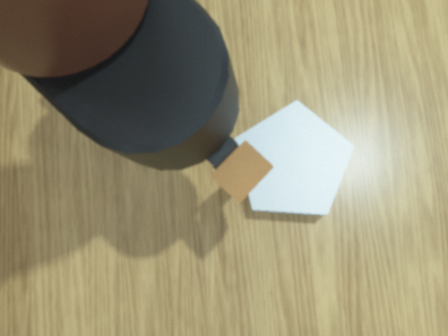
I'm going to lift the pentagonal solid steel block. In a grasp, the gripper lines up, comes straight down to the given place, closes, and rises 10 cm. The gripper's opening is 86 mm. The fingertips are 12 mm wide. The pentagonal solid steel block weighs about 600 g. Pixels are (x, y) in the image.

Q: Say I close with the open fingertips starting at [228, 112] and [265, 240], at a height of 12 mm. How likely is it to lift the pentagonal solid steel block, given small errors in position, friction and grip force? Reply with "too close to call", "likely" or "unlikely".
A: too close to call
